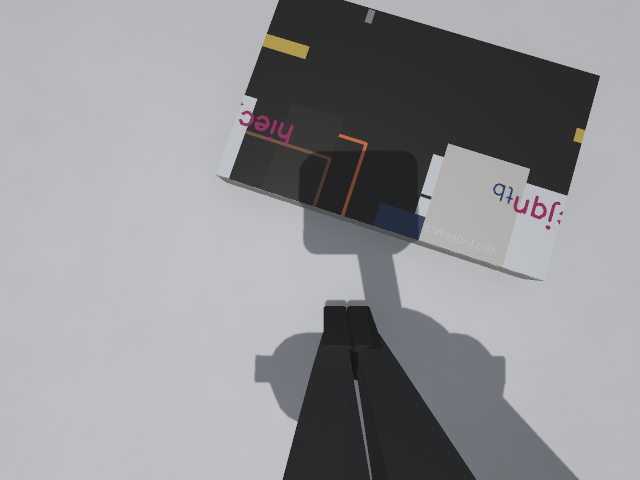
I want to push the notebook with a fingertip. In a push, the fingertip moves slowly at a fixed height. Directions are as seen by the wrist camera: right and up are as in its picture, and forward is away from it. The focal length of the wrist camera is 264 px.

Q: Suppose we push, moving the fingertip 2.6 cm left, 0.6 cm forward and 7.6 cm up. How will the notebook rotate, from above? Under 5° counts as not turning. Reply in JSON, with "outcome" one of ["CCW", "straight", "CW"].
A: {"outcome": "CW"}
